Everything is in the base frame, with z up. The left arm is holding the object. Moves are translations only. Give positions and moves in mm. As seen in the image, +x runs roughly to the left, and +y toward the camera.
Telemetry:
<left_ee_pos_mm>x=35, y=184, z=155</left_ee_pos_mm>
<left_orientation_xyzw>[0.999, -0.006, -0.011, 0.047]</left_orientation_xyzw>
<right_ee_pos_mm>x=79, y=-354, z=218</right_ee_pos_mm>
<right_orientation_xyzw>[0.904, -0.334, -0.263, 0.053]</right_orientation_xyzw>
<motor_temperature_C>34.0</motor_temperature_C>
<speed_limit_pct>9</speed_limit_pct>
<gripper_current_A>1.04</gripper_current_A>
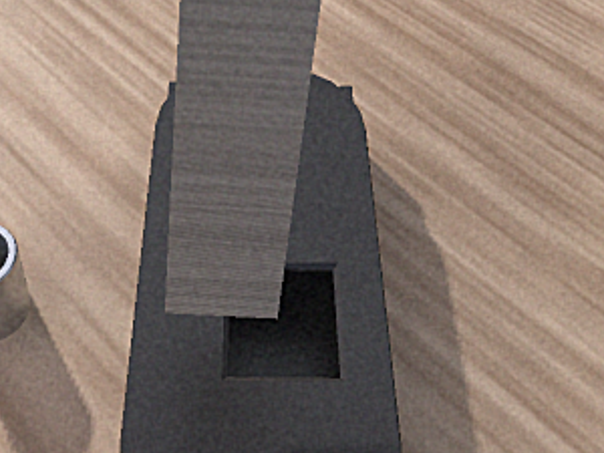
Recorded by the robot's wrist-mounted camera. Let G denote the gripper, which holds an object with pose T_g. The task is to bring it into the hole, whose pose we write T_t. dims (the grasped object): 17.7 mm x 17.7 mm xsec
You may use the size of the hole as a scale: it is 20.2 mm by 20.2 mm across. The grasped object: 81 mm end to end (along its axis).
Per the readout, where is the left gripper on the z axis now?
155 mm

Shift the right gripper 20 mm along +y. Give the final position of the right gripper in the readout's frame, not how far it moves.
x=79, y=-334, z=218

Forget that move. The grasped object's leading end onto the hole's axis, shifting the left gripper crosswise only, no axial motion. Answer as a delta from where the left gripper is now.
x=-11, y=-3, z=0
